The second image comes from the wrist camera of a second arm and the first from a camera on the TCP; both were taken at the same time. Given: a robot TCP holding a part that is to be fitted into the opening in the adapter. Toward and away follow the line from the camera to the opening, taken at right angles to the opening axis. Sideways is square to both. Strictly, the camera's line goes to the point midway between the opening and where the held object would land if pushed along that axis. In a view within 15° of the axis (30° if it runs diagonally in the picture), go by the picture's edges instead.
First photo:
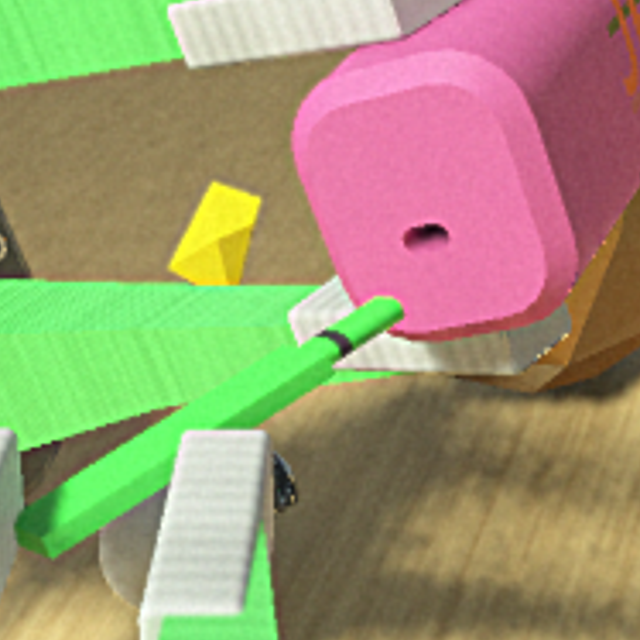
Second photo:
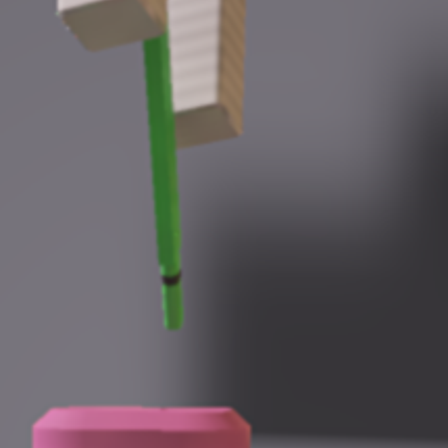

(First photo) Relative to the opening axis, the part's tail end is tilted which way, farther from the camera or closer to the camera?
Farther
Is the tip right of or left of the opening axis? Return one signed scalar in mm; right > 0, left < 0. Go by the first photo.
1.5
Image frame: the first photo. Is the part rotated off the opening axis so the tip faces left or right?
Right
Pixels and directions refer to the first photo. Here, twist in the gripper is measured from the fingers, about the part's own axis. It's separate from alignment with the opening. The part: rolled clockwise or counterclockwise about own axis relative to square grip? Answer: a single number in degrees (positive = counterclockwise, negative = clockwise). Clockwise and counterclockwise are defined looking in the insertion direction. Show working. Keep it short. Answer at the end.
Across its tip, its midline runs from x=386, y=296 to x=394, y=318
Square in the fingers, that would run from x=390, y=298 to x=390, y=316
So it's rolled about 28° counterclockwise
Final answer: 28
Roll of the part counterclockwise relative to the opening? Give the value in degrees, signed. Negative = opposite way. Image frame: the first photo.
-2
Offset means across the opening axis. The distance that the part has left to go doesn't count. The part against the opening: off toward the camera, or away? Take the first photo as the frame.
away
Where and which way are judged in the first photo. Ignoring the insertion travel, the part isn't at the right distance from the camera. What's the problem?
It's too far from the camera.
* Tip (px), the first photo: x=390, y=307
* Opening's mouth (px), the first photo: x=426, y=238
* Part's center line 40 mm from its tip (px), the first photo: x=46, y=527
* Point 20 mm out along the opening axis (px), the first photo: x=350, y=330
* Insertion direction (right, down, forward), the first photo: [0.39, -0.52, 0.76]
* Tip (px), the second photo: x=174, y=323
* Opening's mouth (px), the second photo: x=162, y=409
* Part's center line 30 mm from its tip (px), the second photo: x=160, y=103
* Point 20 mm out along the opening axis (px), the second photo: x=161, y=263
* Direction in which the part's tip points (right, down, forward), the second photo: [0.00, 0.80, 0.60]
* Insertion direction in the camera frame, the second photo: [-0.01, 0.99, 0.13]
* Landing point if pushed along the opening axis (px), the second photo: x=174, y=409
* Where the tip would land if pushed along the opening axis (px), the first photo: x=432, y=254
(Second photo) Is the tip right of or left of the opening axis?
Right
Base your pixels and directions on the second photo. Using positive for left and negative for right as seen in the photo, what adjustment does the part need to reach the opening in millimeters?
+1.7 mm
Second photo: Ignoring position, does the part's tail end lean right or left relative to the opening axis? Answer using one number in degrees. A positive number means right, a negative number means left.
-3
